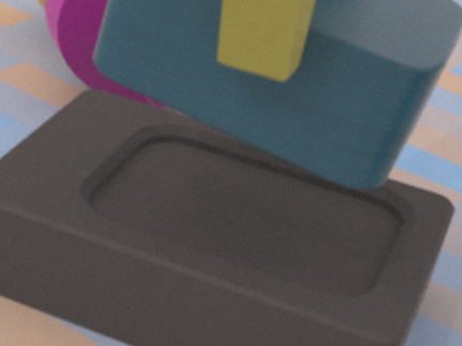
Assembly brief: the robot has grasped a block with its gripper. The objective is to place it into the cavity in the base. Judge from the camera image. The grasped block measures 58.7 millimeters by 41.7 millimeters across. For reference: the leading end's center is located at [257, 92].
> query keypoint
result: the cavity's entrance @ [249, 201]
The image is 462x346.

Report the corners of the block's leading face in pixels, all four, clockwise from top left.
[81, 66], [164, 5], [418, 116], [372, 200]
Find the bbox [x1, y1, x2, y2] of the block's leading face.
[81, 5, 418, 200]
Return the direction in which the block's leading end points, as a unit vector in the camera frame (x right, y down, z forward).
[-0.23, 0.76, 0.61]
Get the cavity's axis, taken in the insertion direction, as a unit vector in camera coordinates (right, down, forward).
[-0.10, 0.81, 0.58]
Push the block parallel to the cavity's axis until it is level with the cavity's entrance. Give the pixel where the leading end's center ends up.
[232, 209]
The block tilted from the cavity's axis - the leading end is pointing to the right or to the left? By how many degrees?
8° left
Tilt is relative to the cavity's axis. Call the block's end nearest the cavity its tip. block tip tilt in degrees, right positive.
-8
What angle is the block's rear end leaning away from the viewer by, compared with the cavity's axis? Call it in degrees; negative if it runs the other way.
-1
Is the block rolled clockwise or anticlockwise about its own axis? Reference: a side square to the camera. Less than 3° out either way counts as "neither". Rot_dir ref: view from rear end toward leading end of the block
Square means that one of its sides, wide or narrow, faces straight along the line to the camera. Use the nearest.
Clockwise
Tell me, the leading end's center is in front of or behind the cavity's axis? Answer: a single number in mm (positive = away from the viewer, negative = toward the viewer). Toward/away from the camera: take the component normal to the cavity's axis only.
-4.8
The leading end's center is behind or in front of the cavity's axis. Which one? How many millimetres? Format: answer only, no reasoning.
4.8 mm in front
